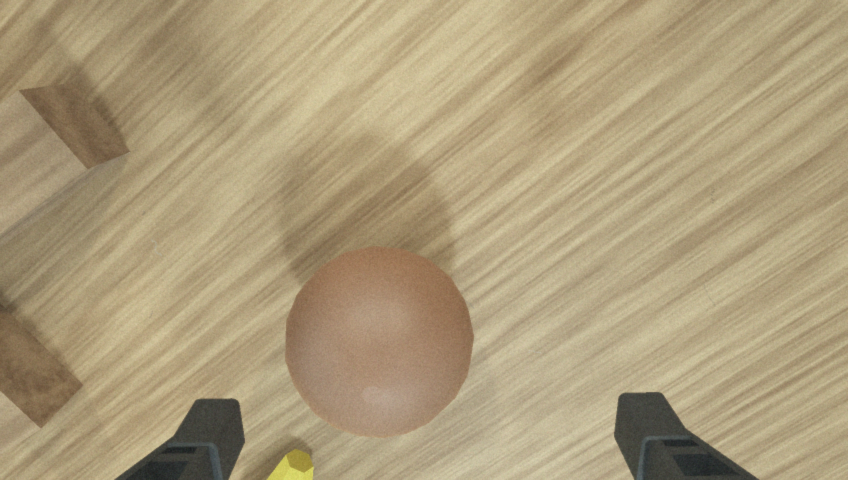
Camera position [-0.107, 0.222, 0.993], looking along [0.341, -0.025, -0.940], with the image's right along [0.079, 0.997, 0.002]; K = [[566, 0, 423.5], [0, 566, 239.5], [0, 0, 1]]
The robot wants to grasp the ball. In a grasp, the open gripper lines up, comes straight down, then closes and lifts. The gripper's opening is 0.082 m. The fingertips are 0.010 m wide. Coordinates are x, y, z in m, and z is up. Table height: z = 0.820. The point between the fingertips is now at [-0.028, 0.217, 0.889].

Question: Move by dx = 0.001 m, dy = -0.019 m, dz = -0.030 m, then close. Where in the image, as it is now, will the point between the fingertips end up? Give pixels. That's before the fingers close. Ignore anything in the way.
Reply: [357, 356]

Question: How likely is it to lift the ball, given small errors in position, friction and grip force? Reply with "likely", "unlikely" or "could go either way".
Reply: could go either way

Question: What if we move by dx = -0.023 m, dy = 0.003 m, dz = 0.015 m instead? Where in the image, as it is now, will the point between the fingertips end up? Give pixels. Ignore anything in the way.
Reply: [438, 364]

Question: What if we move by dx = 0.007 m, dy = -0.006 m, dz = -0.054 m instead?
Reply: [408, 329]
